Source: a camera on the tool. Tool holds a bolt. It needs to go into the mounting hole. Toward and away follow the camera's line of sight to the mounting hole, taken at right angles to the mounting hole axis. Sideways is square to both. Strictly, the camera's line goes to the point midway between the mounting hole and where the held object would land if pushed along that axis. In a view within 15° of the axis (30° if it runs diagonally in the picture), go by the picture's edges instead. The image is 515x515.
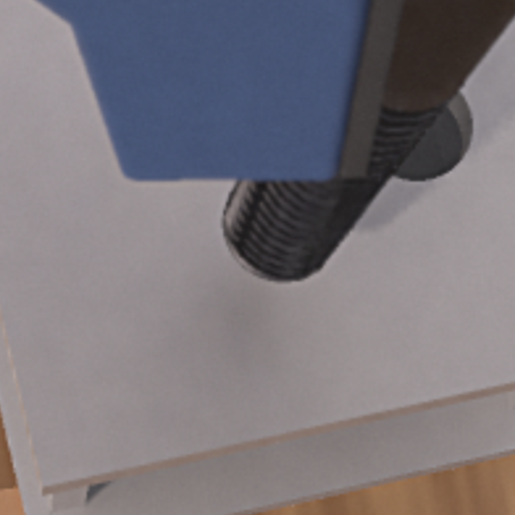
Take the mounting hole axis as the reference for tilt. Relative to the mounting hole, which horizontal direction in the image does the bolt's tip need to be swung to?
Right
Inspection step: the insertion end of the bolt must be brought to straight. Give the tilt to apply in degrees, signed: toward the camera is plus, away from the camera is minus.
-5°
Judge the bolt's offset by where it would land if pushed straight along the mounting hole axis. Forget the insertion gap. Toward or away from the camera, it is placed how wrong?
Too much toward the camera
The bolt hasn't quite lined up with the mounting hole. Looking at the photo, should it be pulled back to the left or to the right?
It should be pulled back to the right.
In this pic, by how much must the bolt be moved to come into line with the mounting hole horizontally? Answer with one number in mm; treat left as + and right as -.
-5.2 mm
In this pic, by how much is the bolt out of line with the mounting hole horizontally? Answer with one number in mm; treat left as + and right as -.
+5.2 mm
